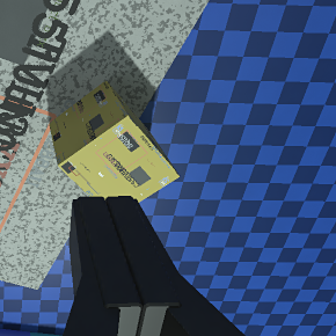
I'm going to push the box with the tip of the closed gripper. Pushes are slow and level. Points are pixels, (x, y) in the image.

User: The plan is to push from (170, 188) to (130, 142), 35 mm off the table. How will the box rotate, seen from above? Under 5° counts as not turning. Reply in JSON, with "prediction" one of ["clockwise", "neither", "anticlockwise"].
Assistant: {"prediction": "anticlockwise"}
